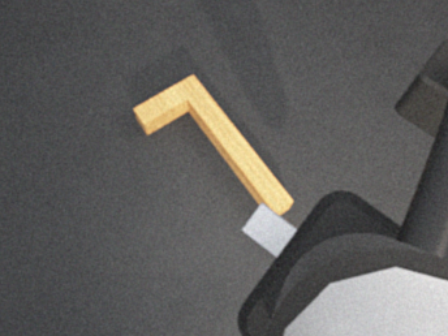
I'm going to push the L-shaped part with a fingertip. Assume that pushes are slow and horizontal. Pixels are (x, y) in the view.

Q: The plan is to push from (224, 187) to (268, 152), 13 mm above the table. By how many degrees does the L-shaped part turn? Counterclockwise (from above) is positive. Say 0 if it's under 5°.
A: 25
